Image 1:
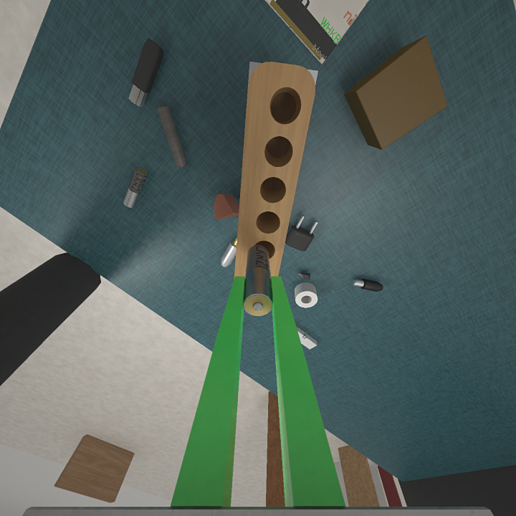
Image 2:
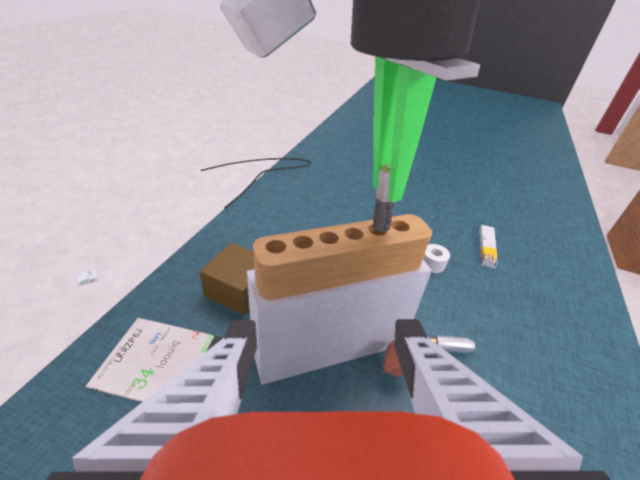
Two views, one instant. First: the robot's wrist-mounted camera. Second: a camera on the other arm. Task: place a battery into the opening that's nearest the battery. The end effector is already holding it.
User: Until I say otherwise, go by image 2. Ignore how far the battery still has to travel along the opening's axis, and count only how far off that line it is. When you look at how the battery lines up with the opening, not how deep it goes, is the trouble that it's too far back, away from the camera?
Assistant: No
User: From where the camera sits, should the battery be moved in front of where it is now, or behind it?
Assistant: behind
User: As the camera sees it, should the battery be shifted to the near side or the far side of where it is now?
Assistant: the far side
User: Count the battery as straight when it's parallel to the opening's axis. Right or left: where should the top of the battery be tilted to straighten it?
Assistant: right
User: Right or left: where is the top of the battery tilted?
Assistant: left
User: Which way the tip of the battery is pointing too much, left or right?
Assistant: It points too much to the right.
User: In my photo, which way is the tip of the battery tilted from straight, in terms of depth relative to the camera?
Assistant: Toward the camera
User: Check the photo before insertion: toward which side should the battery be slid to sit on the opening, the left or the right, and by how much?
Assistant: The left, 2.4 mm
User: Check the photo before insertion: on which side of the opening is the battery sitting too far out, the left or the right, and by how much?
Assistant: The right, 2.4 mm
